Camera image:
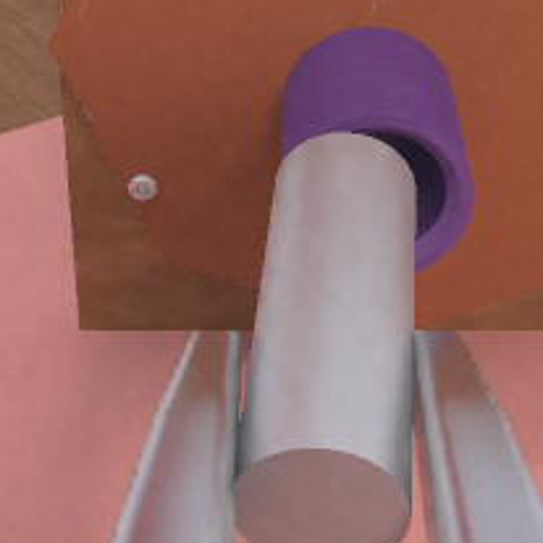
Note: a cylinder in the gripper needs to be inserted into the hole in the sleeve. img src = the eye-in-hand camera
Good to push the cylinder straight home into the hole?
No. Swing the cylinder's back end 5° right and 6° closer to the camera, pivoting on its tip. Move the cylinder 5 mm right and 8 mm farther from the camera. Then push it straight in.

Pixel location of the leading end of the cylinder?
(345, 189)

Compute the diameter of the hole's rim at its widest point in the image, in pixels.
142 px

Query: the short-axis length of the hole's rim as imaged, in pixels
120 px

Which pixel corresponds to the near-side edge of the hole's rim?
(372, 138)

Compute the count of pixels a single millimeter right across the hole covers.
6.4

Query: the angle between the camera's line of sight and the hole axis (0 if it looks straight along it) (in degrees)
32°

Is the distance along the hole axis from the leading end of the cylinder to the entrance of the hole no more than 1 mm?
no

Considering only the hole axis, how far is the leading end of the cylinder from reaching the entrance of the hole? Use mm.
10 mm

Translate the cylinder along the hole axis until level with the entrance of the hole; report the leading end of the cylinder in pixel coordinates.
(343, 156)

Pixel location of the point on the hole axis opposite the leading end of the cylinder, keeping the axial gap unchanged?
(380, 234)
